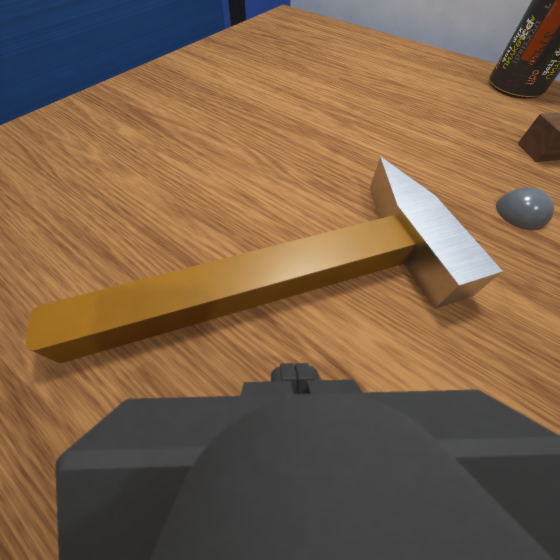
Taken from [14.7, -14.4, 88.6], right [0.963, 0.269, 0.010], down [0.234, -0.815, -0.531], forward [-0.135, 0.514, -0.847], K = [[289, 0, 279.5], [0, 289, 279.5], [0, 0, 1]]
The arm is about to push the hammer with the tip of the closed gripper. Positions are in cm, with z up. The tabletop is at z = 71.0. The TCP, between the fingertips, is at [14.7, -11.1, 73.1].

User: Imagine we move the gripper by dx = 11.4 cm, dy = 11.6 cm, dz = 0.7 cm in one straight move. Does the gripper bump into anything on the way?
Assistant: Yes.

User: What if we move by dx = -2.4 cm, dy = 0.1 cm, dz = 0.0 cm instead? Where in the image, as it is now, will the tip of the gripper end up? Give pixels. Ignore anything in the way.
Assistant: [251, 374]

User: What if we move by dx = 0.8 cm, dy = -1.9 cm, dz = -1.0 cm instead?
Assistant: [299, 434]

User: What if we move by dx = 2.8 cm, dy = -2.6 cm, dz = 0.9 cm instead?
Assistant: [344, 463]

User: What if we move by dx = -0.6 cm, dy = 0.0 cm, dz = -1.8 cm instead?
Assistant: [282, 392]

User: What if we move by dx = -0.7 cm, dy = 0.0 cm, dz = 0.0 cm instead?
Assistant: [282, 385]
